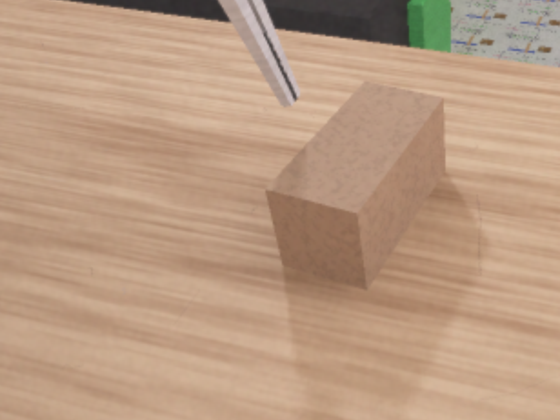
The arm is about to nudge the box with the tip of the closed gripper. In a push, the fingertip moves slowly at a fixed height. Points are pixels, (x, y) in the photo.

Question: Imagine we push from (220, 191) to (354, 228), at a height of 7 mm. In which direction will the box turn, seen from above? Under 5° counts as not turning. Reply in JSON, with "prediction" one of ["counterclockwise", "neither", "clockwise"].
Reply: {"prediction": "counterclockwise"}

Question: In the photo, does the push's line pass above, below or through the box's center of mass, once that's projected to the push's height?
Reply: Below it

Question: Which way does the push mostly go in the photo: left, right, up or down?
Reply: right
